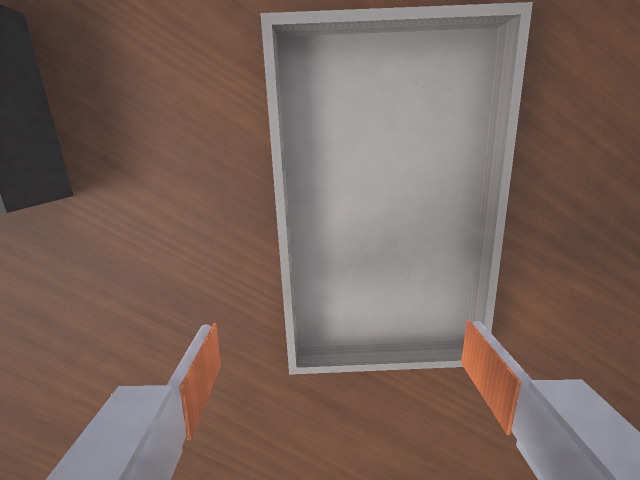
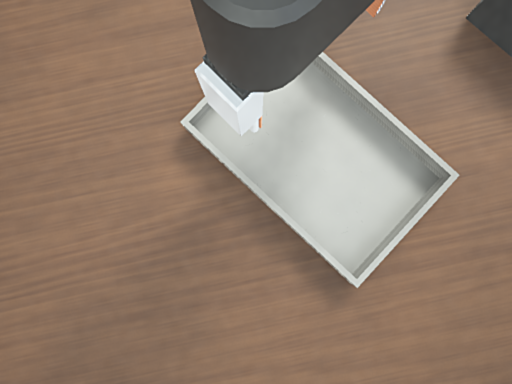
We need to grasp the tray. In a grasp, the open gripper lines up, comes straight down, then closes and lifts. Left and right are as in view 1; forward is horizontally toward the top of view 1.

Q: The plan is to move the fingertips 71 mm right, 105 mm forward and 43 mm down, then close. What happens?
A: It's held firmly, and lifts cleanly.

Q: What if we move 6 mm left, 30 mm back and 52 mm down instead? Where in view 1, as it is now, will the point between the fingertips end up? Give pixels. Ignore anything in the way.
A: [323, 335]

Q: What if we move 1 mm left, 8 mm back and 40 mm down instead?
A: [334, 311]
